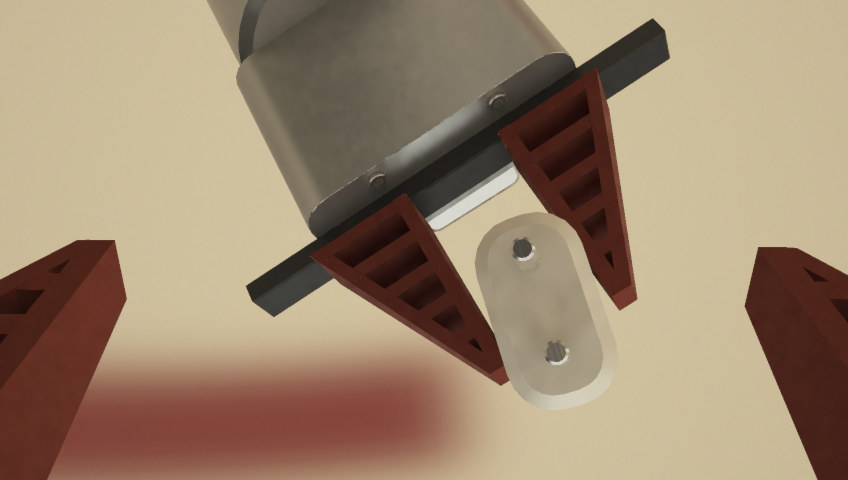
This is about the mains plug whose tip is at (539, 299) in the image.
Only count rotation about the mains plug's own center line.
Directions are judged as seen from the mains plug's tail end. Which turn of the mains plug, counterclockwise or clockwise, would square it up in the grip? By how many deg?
15 degrees clockwise
